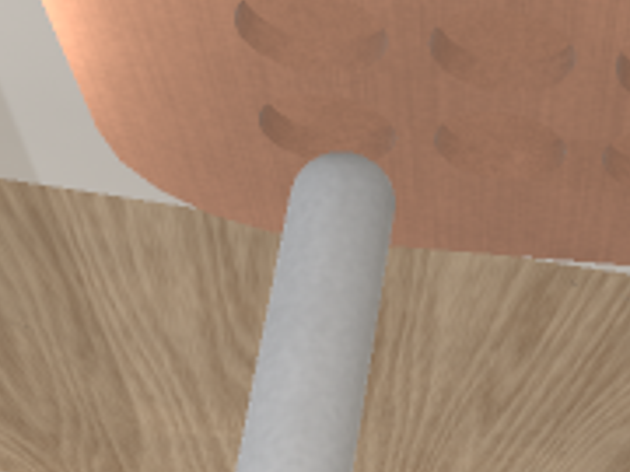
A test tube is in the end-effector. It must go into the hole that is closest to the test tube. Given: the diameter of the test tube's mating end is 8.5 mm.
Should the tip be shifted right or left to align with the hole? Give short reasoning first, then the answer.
Tip at (350, 160), hole at (328, 130)
Gap along the axis ≈ 4.3 mm
Pushed straight in, it lands at (356, 116)
Its miss has a component of 26.3 px right
Scale that way ≈ 12.11 px/mm
Offset = 26.3 / 12.11 = 2.2 mm
Answer: Left
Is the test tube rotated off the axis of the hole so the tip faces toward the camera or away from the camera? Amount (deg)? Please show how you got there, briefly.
If it were straight, the test tube would be seen about 61° from end-on
It's seen about 59° from end-on
Its tail end leans 61 - 59 = 2° toward the camera, so its tip points away from the camera
Answer: Away, 2°
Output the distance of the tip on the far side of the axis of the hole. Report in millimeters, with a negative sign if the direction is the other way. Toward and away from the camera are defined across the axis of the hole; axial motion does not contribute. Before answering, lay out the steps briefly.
Tip at (350, 160), hole at (328, 130)
Gap along the axis ≈ 4.3 mm
Pushed straight in, it lands at (356, 116)
Its miss has a component of 18.3 px toward the camera
Scale that way ≈ 5.88 px/mm
Offset = 18.3 / 5.88 = 3.1 mm
Answer: -3.1
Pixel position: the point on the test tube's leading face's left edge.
(327, 155)
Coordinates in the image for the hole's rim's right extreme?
(396, 141)
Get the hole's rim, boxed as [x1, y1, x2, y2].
[258, 93, 396, 164]
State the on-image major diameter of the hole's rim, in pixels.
139 px
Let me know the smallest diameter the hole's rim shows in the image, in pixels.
67 px
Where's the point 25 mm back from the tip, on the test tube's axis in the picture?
(301, 433)
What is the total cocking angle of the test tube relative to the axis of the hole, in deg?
2°
